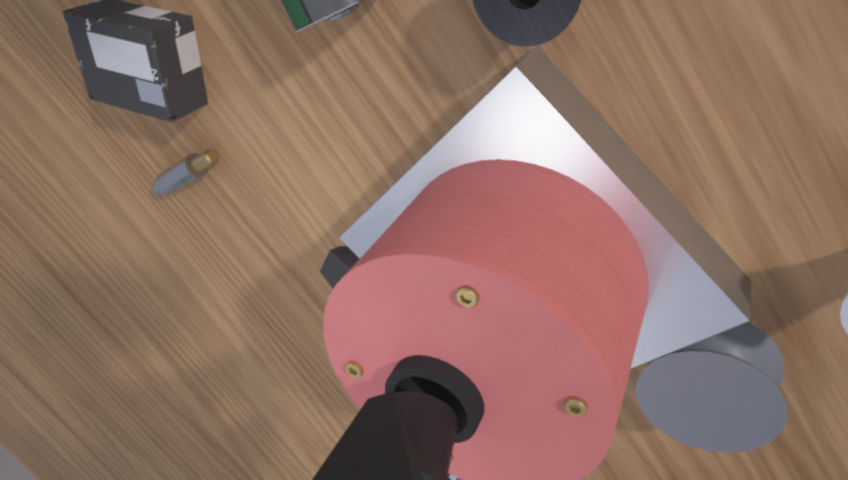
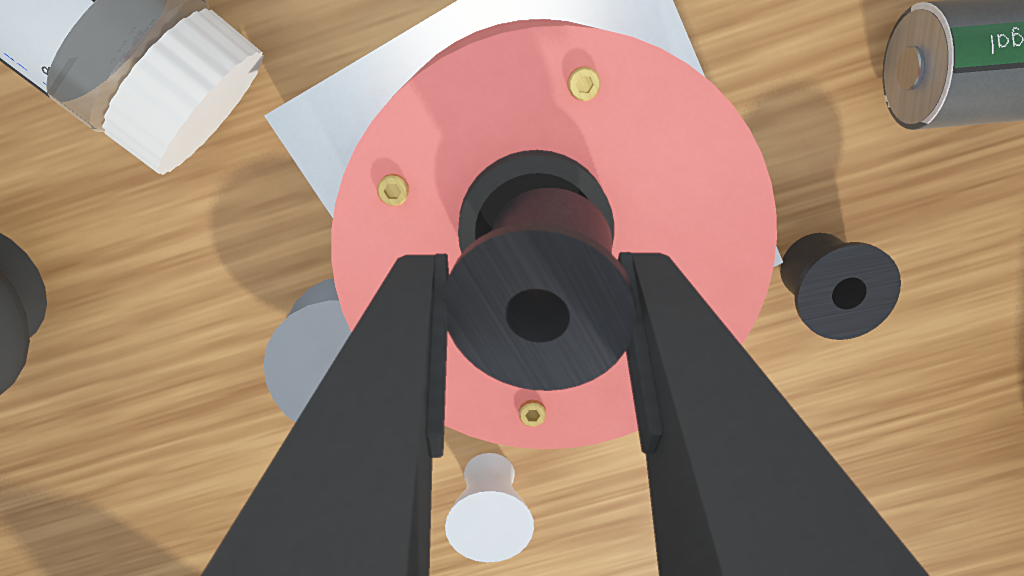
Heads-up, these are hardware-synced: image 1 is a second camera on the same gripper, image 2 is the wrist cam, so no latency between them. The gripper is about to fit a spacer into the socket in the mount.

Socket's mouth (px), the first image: x=429, y=406
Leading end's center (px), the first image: x=419, y=415
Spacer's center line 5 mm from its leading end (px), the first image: x=414, y=434
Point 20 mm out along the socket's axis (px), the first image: x=389, y=477
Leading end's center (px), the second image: x=551, y=243
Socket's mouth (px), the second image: x=536, y=234
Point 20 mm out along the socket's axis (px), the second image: x=547, y=282
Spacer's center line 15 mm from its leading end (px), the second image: x=540, y=299
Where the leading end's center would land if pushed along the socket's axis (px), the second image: x=548, y=234
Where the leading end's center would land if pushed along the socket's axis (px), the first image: x=427, y=401

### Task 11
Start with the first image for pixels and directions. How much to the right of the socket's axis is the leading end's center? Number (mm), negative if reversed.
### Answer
-1.1

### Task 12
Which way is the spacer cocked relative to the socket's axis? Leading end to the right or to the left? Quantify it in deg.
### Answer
Left, 14 degrees

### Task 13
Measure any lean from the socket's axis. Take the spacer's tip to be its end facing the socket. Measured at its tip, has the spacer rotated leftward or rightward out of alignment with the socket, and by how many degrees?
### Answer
Leftward, 14°

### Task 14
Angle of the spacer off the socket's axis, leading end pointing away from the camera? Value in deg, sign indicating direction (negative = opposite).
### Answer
-1

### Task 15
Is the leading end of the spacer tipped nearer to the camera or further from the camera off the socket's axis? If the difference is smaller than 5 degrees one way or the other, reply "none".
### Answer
none

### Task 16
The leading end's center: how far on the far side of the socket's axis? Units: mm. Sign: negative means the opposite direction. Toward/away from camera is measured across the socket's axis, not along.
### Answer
-1.4

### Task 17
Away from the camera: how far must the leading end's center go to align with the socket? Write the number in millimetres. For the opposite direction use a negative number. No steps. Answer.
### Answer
1.4
